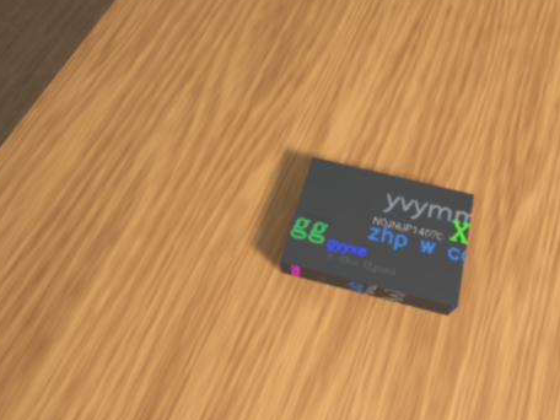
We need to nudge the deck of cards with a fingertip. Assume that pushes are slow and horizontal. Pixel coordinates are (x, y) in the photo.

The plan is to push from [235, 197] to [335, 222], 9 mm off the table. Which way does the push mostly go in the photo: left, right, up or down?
right

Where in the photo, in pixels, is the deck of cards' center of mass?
[377, 233]

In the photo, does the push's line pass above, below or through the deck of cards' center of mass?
Through it

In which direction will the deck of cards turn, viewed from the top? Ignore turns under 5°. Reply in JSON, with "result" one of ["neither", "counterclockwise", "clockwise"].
{"result": "neither"}
